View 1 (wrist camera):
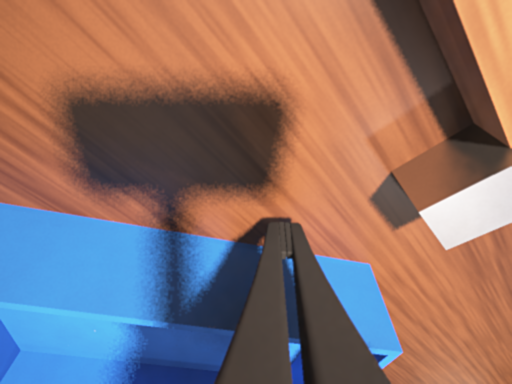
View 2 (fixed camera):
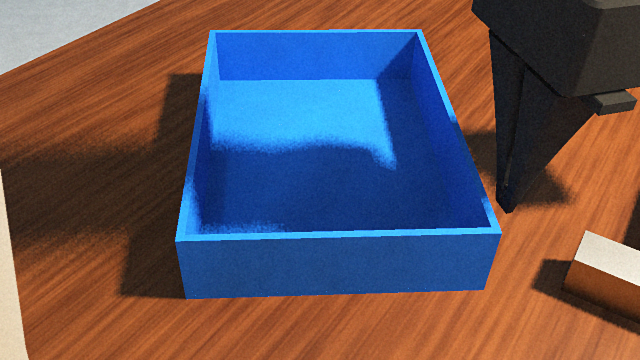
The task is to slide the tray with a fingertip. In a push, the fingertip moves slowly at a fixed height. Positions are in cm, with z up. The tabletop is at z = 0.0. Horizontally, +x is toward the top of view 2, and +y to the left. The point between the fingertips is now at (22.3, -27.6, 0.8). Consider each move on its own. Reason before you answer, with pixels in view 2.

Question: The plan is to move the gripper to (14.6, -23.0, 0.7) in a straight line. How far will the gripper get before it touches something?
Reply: Path of the gripper's tip: (503, 206) to (444, 316)
Height above the table: 0.8 cm to 0.7 cm
After 2.7 cm, a finger hits the tray at (479, 175).
Answer: About 2.7 cm

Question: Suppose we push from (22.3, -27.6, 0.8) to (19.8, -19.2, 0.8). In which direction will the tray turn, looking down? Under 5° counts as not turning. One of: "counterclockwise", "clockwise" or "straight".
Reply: Center of mass: (324, 150)
Path: (503, 206) to (361, 234)
Looking along the push, its line passes 7.2 cm left of the center of mass.
Pushing on the left turns it clockwise.
Answer: clockwise

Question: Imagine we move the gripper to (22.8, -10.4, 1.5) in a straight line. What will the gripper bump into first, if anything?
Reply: Path of the gripper's tip: (503, 206) to (205, 186)
Height above the table: 0.8 cm to 1.5 cm
After 1.6 cm, a finger hits the tray at (467, 148).
Answer: The tray

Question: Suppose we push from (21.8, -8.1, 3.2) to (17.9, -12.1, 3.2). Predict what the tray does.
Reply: Center of mass: (324, 150)
Path: (157, 174) to (222, 227)
Looking along the push, its line passes 9.9 cm right of the center of mass.
Pushing on the right turns it counterclockwise.
Answer: It slides, and turns counterclockwise by about 10° (seen from above).

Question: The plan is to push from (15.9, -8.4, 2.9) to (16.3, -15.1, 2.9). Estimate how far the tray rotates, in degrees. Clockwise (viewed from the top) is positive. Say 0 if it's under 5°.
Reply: Center of mass: (324, 150)
Path: (139, 260) to (281, 256)
Looking along the push, its line passes 10.2 cm right of the center of mass.
Pushing on the right turns it counterclockwise.
Answer: -16

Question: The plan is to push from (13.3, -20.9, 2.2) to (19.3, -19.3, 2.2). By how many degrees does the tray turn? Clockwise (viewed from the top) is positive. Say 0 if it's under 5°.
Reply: Center of mass: (324, 150)
Path: (408, 318) to (364, 223)
The line of the push goes through the center of mass.
That leaves almost no lever to turn it.
Answer: 0

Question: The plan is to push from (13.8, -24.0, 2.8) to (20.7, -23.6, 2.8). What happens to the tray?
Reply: Center of mass: (324, 150)
Path: (477, 302) to (444, 198)
Looking along the push, its line passes 6.0 cm right of the center of mass.
Pushing on the right turns it counterclockwise.
Answer: It slides, and turns counterclockwise by about 10° (seen from above).

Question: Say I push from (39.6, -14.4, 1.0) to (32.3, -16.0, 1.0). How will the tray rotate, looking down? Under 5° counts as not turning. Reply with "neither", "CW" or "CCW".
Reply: Center of mass: (324, 150)
Path: (288, 51) to (306, 103)
Looking along the push, its line passes 0.1 cm right of the center of mass.
That leaves almost no lever to turn it.
Answer: neither
